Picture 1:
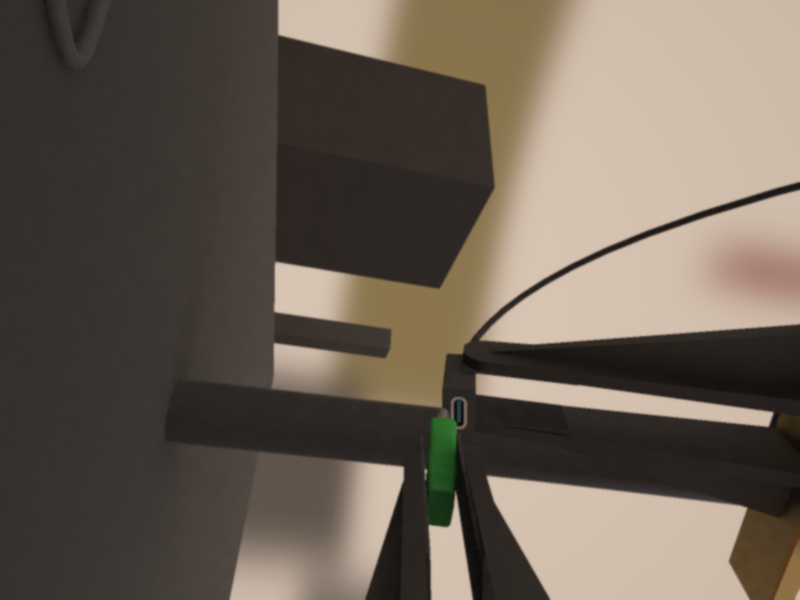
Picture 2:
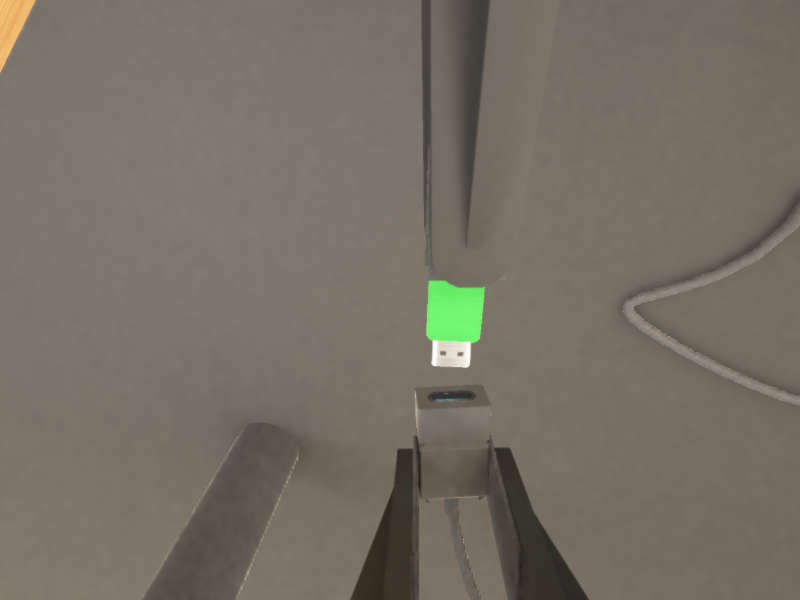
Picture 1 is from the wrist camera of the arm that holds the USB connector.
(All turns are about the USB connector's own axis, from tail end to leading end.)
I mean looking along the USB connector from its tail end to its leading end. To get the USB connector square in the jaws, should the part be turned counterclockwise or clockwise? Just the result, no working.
counterclockwise
